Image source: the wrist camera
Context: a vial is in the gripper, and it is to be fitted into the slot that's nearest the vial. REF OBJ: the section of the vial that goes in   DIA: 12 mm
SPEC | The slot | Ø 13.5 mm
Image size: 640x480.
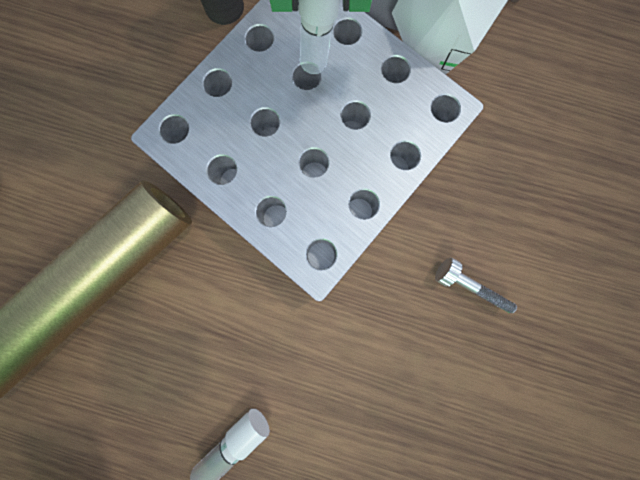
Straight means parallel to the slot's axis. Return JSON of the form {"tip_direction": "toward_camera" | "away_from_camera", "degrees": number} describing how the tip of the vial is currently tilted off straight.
{"tip_direction": "toward_camera", "degrees": 3.2}

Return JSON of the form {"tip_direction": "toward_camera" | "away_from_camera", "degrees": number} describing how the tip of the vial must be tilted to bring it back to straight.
{"tip_direction": "away_from_camera", "degrees": 3.2}

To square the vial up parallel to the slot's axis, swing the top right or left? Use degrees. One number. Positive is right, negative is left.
-6.1

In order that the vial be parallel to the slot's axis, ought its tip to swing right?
Yes

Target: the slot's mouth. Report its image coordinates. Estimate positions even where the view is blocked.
(306, 75)

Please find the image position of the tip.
(313, 63)

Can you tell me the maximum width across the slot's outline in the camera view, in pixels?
29 px

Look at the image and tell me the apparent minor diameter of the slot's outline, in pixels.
27 px

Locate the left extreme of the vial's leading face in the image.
(301, 62)

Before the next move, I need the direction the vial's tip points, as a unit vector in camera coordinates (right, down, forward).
[-0.10, 0.15, 0.98]

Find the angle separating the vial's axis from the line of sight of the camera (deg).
42.6°

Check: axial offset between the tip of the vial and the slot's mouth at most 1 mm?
No

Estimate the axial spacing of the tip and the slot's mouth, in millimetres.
7.9 mm

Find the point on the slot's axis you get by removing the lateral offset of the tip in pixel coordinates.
(305, 63)

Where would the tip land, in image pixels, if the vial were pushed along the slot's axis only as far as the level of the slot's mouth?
(313, 75)
